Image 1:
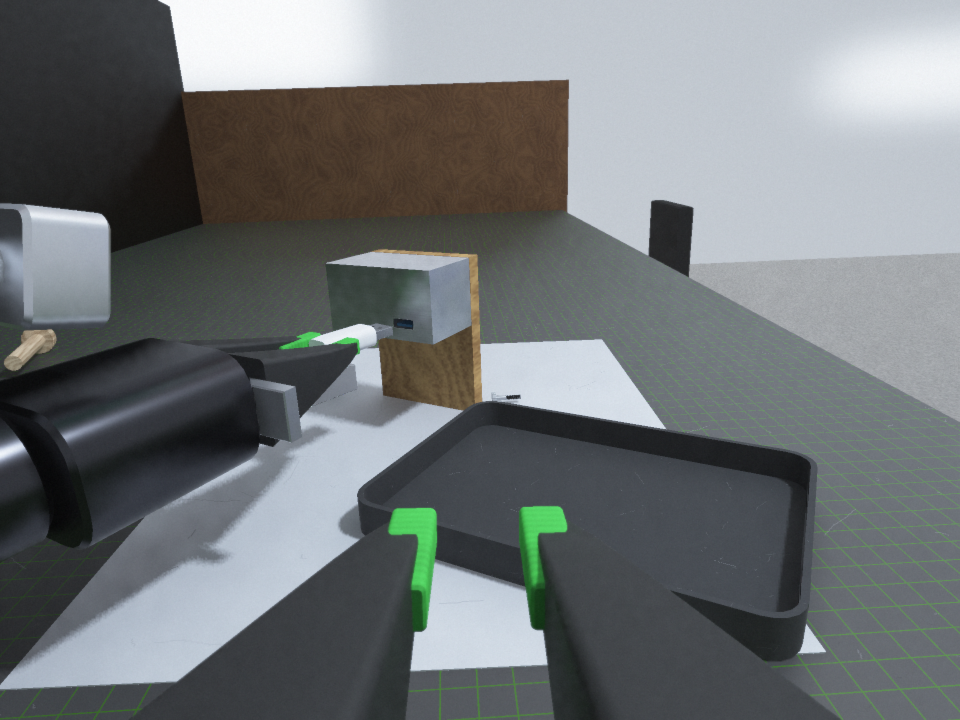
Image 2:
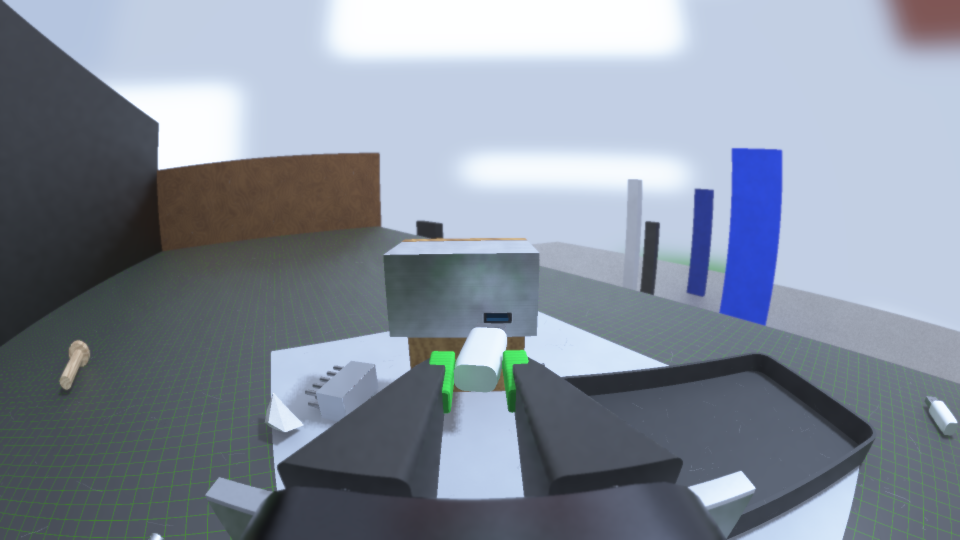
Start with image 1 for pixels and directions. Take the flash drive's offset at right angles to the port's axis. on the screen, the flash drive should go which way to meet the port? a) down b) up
a

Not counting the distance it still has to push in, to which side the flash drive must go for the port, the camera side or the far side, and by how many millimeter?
To the camera side, 3 mm.

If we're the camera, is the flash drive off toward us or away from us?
away from us

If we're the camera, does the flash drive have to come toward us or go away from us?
toward us

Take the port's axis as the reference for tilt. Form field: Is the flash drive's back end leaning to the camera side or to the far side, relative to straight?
The back end leans 8° to the far side.

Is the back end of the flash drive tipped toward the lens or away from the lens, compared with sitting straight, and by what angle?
Away from the lens, 8°

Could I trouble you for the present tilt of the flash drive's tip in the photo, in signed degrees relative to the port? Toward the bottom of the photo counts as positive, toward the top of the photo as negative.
+4°
